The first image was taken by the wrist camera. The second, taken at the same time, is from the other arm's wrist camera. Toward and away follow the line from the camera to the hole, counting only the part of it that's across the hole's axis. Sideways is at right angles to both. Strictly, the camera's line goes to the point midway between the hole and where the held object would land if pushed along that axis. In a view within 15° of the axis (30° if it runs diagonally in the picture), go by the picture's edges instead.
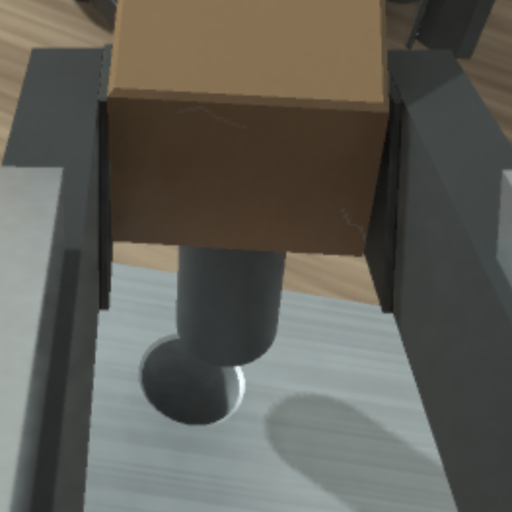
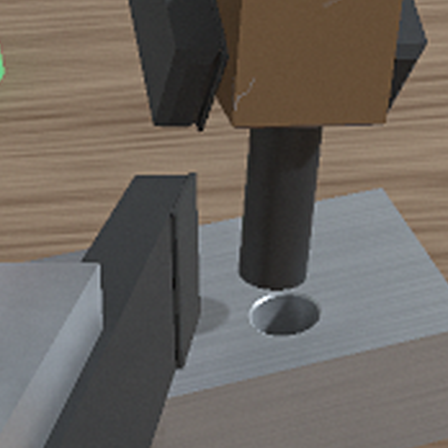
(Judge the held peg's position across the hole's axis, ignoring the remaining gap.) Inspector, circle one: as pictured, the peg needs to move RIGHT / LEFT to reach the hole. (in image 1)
Left
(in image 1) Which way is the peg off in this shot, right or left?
It's off to the right.
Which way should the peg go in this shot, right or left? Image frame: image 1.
It should go left.
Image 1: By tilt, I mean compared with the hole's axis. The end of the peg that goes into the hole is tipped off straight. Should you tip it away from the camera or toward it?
toward
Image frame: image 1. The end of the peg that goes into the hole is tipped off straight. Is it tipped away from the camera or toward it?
away
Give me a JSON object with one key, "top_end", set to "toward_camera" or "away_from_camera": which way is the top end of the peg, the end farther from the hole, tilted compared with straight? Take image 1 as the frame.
{"top_end": "toward_camera"}
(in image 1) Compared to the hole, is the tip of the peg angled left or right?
Right.
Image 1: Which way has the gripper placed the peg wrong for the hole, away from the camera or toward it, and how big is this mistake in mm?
Away from the camera, 1.9 mm.
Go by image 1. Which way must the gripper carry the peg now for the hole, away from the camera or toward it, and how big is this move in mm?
Toward the camera, 1.9 mm.
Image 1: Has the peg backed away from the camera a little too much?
Yes
